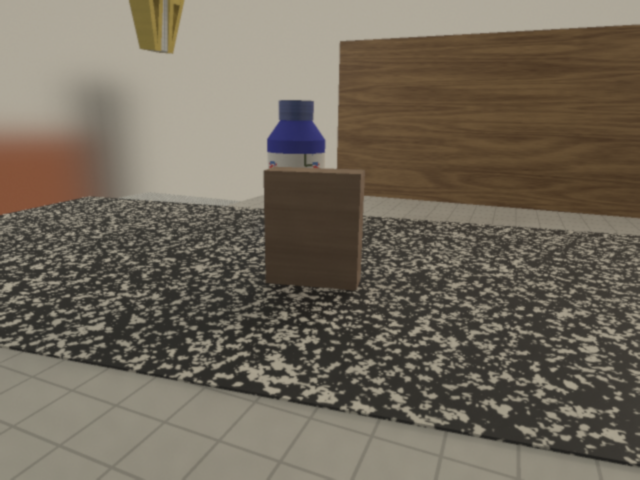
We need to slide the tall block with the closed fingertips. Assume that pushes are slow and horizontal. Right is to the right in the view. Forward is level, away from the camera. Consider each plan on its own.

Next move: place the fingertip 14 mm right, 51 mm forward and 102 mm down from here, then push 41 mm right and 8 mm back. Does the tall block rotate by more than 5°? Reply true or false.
true

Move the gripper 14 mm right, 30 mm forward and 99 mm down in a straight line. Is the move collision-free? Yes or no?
Yes
